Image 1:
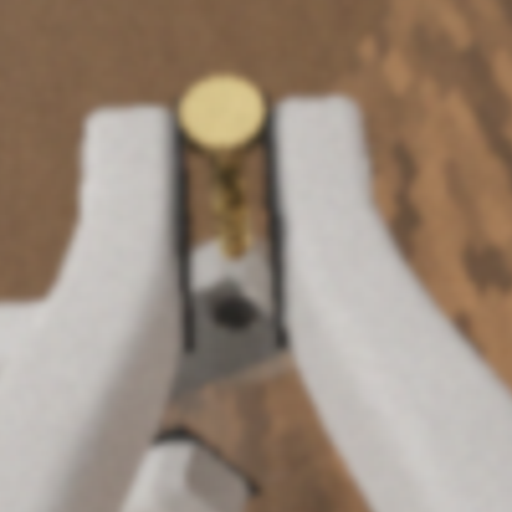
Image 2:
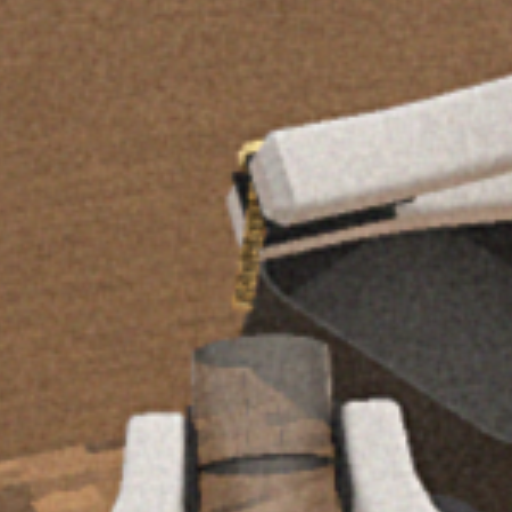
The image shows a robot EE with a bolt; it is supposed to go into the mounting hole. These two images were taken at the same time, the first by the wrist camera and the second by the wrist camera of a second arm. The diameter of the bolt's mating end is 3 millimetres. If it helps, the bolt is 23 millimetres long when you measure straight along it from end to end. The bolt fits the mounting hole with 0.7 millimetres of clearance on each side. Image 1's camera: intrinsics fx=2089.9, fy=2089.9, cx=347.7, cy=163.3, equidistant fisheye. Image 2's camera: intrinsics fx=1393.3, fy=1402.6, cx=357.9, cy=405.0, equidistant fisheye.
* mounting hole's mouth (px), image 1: (236, 307)
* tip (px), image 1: (234, 248)
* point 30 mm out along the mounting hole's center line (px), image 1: (224, 80)
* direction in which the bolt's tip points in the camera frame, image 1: [0.00, 0.54, 0.84]
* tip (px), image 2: (241, 308)
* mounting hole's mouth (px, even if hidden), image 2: (259, 352)
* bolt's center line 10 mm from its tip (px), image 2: (252, 239)
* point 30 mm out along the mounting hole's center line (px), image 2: (247, 145)
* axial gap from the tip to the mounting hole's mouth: 6.2 mm
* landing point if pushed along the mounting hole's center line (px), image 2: (244, 352)
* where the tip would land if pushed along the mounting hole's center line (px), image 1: (236, 291)
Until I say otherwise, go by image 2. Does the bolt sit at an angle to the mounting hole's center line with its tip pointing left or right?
left
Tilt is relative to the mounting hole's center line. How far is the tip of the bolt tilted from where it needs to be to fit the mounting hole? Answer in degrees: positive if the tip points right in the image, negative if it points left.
-11.7°
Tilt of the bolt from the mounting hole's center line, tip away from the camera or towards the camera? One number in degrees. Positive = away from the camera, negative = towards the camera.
-1.9
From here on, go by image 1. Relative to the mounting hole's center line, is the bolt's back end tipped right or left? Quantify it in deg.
1.1° left
